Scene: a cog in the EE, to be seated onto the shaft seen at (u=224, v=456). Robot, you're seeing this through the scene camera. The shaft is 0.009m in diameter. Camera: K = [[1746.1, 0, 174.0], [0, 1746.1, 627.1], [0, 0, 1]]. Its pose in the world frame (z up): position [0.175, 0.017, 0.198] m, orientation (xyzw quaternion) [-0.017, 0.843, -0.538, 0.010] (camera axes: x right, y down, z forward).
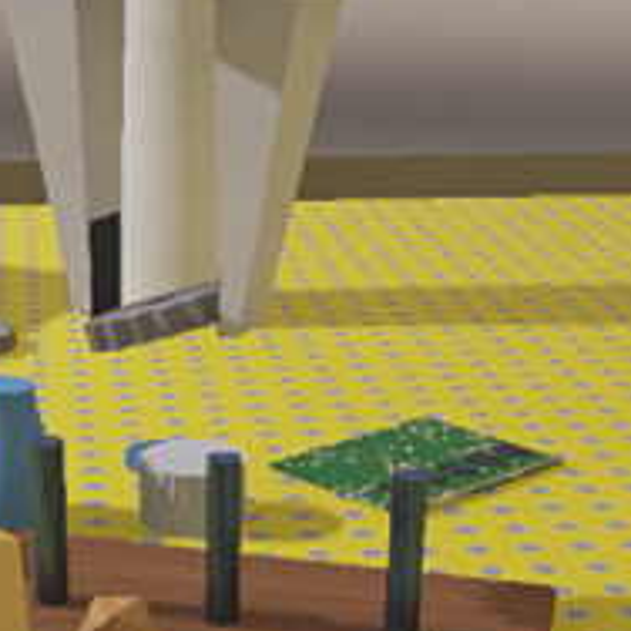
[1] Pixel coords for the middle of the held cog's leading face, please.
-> (167, 330)
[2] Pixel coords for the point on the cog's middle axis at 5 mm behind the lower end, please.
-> (162, 311)
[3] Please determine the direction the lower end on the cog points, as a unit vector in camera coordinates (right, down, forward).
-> [0.27, 0.93, 0.27]
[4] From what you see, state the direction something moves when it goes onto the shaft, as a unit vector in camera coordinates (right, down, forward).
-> [0.00, 0.91, 0.42]
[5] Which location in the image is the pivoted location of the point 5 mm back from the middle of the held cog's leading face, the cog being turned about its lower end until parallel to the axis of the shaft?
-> (167, 311)
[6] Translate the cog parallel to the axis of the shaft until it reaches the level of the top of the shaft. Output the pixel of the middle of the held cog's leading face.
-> (167, 422)
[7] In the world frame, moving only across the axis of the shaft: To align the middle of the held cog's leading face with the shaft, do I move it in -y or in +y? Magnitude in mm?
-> Hard to tell from this view: probably between 25.0 mm +y and 36.0 mm +y. A closer look or another angle would help.
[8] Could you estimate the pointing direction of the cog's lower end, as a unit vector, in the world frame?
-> [-0.28, 0.14, -0.95]
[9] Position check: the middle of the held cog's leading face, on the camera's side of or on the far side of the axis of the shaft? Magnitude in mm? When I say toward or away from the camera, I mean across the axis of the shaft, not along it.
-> Hard to tell from this view: somewhere between 22.0 mm to the far side and 33.0 mm to the far side. A closer look or another angle would help.
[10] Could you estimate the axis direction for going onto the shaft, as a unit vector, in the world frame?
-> [0.00, 0.00, -1.00]
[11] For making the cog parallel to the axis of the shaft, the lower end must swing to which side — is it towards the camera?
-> no
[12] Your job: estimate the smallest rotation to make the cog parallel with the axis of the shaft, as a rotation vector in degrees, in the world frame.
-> [-8, -16, 0]
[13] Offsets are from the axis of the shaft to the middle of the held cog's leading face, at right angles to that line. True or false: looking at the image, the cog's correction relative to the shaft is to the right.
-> True
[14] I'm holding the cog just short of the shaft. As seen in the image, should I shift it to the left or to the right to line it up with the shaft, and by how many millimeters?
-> To the right, 14.8 mm
